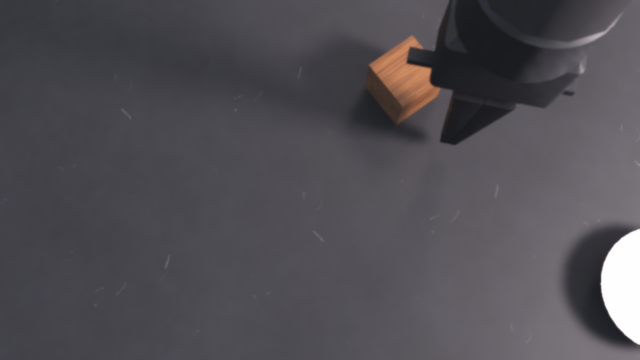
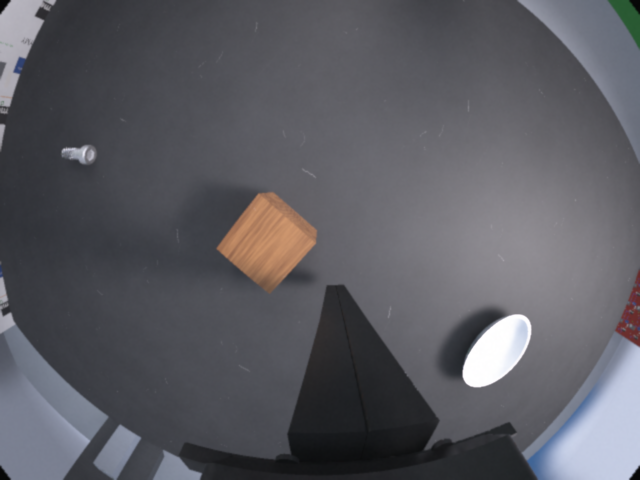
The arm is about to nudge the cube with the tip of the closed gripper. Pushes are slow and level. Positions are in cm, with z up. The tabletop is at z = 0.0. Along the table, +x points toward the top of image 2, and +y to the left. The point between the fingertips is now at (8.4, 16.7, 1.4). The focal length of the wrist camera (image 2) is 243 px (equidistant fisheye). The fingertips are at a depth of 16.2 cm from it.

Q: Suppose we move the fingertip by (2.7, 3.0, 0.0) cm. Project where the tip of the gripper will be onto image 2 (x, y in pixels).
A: (289, 251)

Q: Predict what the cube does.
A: It slides along with almost no turn.
